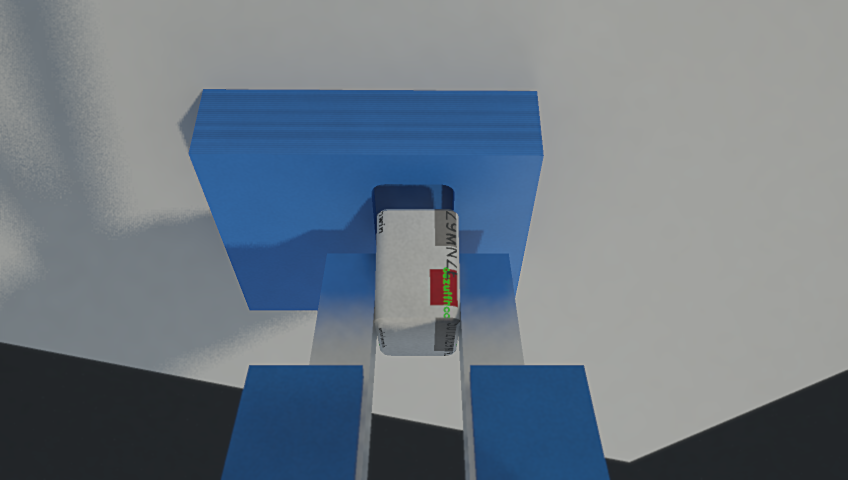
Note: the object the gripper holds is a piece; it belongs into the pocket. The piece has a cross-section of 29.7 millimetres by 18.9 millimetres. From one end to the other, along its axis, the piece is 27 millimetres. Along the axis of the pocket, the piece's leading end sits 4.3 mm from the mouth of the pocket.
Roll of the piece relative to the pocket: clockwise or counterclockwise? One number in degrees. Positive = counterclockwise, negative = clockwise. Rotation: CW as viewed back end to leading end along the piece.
0
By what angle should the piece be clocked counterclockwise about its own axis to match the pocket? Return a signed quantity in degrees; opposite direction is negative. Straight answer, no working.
0
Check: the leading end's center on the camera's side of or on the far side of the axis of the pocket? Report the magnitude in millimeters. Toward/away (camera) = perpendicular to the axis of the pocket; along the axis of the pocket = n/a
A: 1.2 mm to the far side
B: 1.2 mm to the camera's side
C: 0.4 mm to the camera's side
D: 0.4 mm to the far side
B
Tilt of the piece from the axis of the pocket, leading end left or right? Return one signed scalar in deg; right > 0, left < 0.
-1
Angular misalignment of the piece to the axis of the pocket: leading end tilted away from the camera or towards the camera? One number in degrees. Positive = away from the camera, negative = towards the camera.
-10
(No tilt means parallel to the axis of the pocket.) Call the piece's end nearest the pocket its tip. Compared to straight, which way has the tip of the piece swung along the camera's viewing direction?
Toward the camera
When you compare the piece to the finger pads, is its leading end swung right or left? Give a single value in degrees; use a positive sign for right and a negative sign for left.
0
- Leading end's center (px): (418, 233)
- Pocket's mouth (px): (413, 221)
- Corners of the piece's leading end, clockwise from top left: (380, 208), (454, 208), (451, 254), (385, 254)
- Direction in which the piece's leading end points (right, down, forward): [0.00, -0.92, 0.40]
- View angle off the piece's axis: 66 deg
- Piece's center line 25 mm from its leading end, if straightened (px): (416, 323)
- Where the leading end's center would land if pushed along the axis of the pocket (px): (418, 219)
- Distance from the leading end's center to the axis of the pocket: 1.7 mm
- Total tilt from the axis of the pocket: 10 deg
